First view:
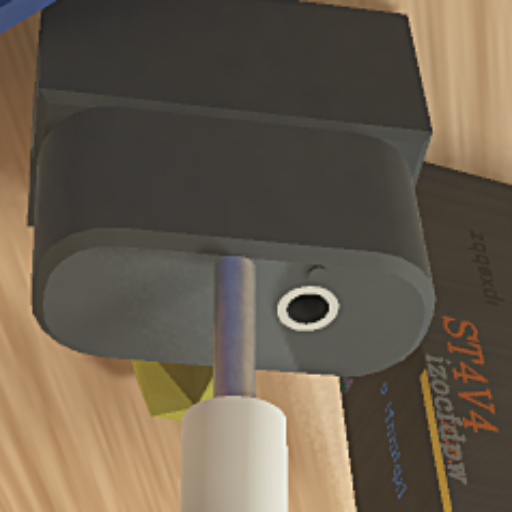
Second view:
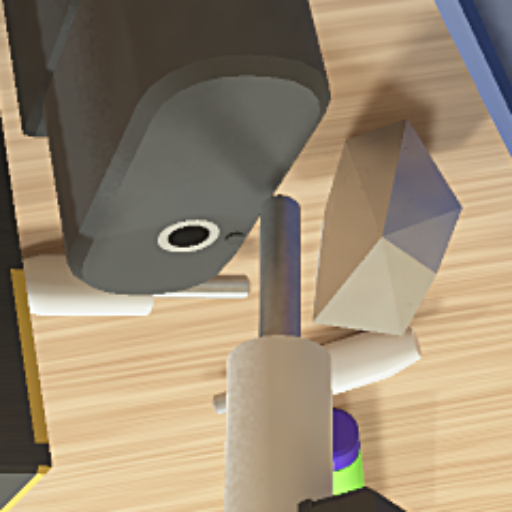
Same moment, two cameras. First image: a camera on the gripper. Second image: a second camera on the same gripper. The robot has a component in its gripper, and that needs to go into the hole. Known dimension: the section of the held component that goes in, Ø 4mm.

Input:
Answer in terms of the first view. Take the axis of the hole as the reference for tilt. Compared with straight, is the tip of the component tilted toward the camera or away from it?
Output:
The tip is tilted 12° toward the camera.
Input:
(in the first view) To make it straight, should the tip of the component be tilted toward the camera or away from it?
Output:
The tip should be tilted 12° away from the camera.
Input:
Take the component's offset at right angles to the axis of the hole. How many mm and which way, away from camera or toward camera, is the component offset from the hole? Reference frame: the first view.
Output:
8.6 mm toward the camera.
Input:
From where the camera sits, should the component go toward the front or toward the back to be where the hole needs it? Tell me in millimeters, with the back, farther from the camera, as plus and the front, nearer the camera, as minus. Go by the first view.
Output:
+8.6 mm
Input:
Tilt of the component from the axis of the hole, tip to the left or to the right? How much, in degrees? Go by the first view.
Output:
4° right
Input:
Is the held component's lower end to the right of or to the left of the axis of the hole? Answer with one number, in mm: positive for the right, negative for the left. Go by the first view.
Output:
-6.9
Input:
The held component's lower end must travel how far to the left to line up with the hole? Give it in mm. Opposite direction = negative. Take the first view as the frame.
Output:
-6.9
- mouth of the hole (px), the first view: (307, 308)
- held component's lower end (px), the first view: (234, 262)
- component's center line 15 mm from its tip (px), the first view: (234, 394)
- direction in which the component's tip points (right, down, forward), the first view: [-0.01, -0.88, 0.47]
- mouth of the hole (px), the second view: (188, 236)
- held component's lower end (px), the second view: (280, 202)
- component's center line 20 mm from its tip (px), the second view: (279, 380)
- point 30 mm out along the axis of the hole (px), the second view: (241, 510)
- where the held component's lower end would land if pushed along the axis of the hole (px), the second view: (277, 191)
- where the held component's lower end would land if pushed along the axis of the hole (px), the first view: (233, 253)
